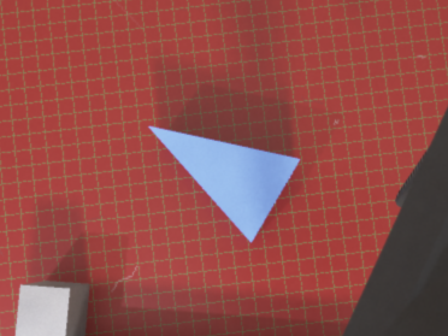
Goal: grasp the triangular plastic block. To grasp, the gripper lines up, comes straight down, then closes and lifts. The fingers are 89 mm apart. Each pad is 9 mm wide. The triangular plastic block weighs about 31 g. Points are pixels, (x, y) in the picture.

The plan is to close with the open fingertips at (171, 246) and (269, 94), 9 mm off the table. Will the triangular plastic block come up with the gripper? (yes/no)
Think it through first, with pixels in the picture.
Way in: clear.
The fingers overlap it by 13 mm from their tips.
Width at the pads: 26 mm
Once gripped, the pads press on it about 20° from head-on.
Weight: about 31 g
Center of mass: (234, 179), 8 mm horizontally from the middle of where it's gripped
The pads can hold that.
Answer: yes
